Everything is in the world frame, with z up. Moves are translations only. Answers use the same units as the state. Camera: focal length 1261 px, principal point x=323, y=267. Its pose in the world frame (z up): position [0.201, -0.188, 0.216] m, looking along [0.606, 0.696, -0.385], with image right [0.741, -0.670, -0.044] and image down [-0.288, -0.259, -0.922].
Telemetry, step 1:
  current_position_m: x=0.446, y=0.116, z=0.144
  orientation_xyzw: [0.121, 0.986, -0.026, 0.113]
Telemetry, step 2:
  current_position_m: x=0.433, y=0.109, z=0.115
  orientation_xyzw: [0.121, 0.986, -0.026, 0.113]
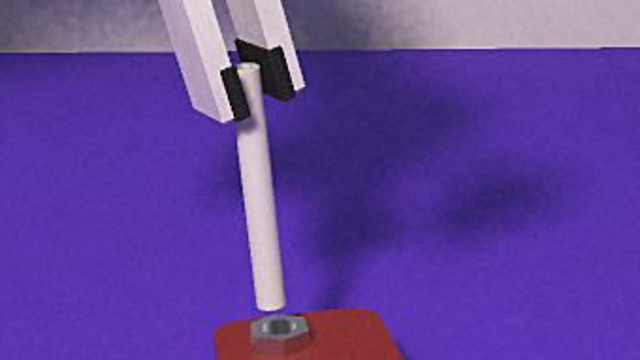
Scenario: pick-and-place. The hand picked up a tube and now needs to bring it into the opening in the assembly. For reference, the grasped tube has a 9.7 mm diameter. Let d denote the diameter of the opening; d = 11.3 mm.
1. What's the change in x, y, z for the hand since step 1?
x=-0.013, y=-0.007, z=-0.029
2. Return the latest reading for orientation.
[0.121, 0.986, -0.026, 0.113]
